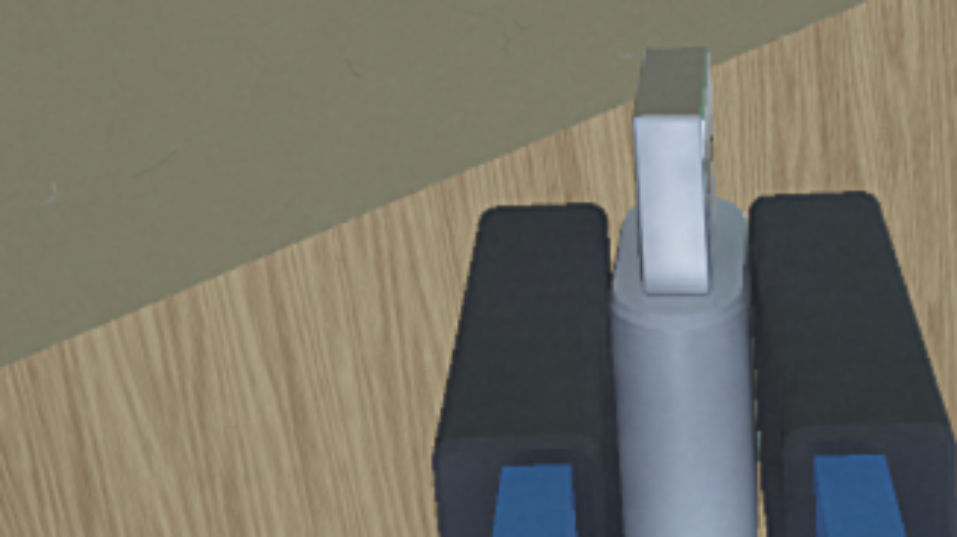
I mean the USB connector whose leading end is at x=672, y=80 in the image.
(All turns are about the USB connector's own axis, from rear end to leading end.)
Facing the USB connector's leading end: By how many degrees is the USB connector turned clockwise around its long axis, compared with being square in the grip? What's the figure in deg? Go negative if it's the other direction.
4.2
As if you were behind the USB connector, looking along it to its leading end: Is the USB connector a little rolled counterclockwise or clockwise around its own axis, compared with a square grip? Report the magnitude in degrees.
4.2 degrees counterclockwise
